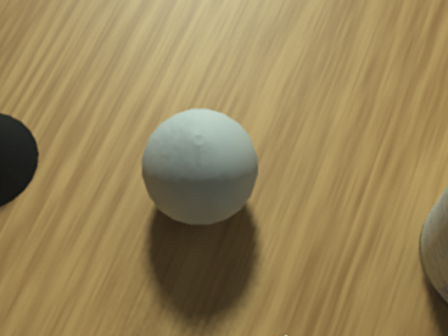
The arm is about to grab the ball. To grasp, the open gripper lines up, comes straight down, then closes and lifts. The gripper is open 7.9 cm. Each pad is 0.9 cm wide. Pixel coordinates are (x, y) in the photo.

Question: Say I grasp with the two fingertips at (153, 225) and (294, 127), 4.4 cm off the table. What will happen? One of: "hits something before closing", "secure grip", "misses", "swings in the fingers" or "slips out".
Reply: slips out
